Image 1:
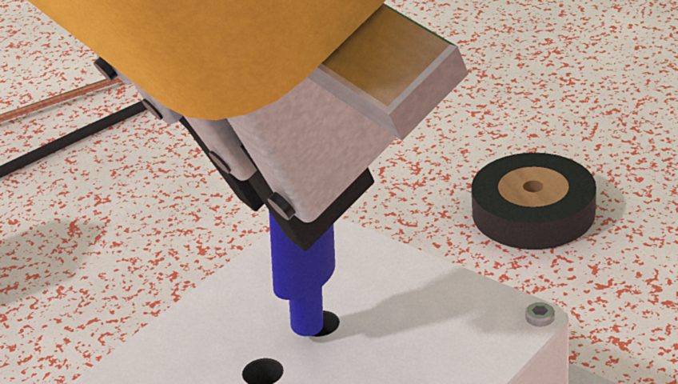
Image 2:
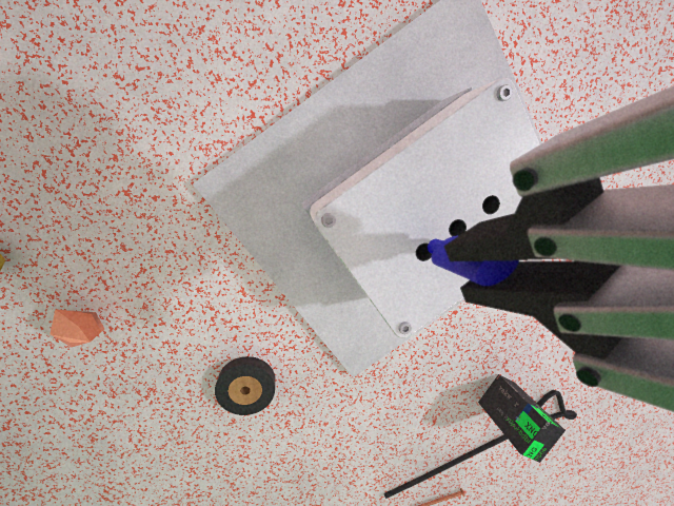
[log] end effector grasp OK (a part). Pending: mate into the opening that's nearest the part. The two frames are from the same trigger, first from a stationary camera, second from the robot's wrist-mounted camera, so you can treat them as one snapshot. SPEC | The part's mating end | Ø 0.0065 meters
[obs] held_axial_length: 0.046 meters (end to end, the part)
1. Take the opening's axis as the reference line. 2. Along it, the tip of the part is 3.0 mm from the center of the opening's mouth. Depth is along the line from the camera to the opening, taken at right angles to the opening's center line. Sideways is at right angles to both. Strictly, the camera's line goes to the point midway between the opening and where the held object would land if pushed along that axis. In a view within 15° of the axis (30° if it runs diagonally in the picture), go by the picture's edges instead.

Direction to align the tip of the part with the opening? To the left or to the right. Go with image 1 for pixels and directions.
Right
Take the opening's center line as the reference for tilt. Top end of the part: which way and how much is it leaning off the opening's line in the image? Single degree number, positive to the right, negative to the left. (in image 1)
3°
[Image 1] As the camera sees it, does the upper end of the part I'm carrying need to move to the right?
No
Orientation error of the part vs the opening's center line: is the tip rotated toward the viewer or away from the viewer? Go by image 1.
Away
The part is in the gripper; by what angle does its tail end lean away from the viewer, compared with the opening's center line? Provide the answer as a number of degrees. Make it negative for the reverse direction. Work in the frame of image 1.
-5
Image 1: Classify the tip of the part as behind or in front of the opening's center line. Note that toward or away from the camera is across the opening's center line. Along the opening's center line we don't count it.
In front
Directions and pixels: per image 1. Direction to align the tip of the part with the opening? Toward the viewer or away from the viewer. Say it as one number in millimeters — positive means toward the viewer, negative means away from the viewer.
-4
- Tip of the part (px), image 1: (306, 325)
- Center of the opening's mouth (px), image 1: (319, 323)
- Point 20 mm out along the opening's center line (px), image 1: (309, 244)
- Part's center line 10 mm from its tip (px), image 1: (305, 288)
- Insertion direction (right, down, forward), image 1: [0.09, 0.82, 0.57]
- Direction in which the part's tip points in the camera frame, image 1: [0.02, 0.77, 0.64]
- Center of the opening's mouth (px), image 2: (424, 252)
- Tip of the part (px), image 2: (434, 246)
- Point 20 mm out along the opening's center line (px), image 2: (445, 265)
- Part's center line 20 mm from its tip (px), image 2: (456, 253)
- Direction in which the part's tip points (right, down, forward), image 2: [-0.10, -0.17, 0.98]
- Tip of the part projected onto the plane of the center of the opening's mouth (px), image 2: (431, 244)
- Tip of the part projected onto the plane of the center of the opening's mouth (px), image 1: (308, 336)
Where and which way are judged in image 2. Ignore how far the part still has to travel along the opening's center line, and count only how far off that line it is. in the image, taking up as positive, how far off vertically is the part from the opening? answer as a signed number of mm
+4 mm
